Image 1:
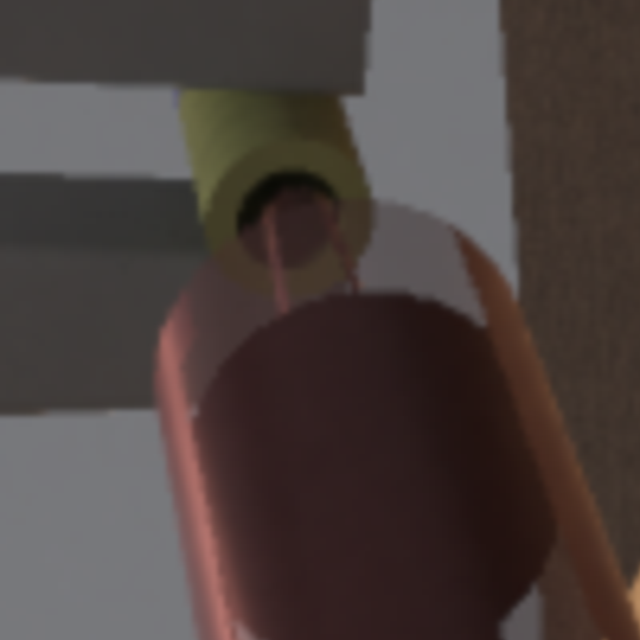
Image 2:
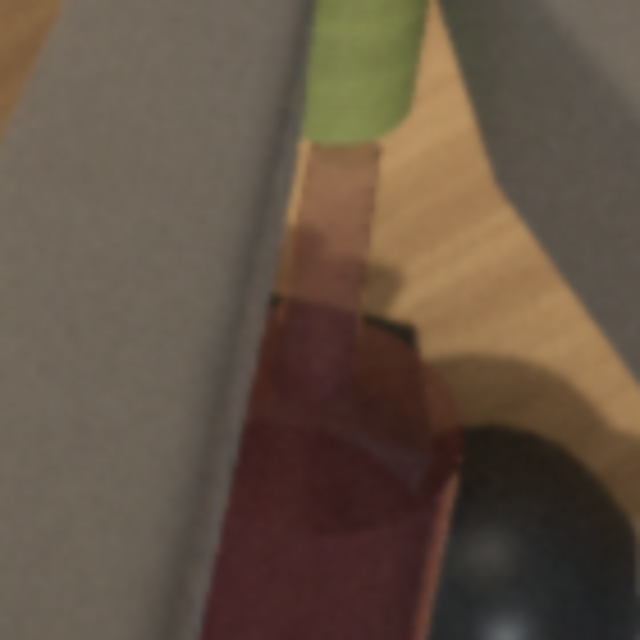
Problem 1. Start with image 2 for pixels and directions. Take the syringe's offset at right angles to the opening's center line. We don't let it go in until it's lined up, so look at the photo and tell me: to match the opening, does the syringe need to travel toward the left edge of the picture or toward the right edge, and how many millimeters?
Toward the left edge, 1.3 mm
